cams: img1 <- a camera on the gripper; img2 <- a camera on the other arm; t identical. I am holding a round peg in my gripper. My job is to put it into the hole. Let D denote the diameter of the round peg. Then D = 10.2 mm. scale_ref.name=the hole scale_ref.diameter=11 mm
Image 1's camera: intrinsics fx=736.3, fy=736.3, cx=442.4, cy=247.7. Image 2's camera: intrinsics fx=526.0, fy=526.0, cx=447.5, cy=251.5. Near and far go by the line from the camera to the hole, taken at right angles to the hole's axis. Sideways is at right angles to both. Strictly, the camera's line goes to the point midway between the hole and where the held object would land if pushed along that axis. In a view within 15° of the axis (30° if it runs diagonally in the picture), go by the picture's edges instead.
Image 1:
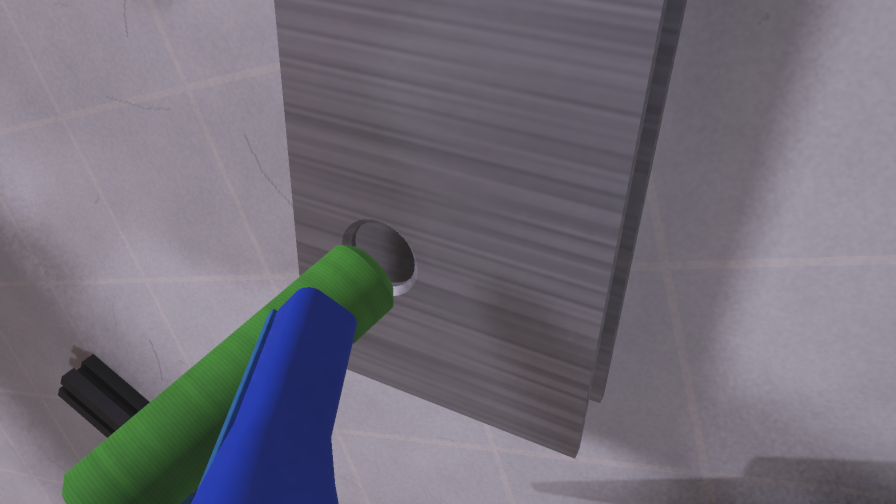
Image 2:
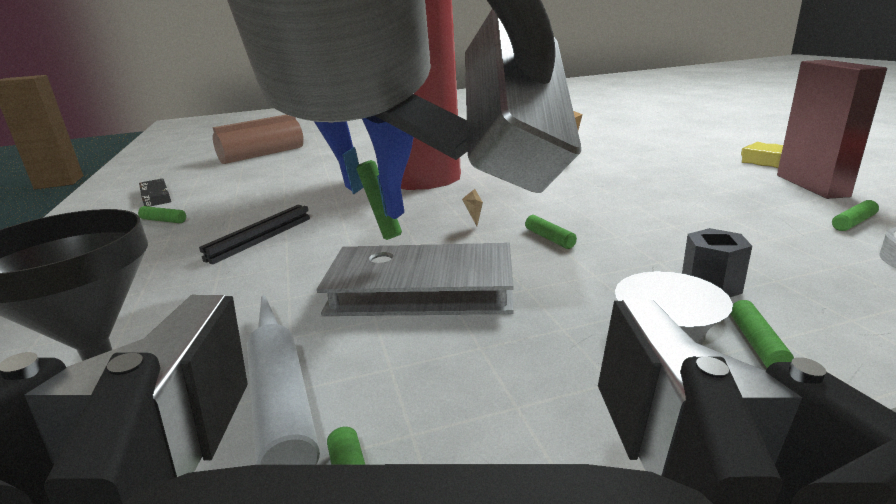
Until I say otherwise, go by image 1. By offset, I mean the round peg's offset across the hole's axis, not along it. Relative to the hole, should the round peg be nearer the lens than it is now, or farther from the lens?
Farther

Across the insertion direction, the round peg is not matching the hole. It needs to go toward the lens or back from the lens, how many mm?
Back from the lens, 12 mm.

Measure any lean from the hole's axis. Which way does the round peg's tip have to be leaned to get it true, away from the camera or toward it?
Away

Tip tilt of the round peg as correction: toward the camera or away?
As correction, the tip should be tilted 26° away from the camera.

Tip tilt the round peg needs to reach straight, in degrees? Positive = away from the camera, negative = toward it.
+26°
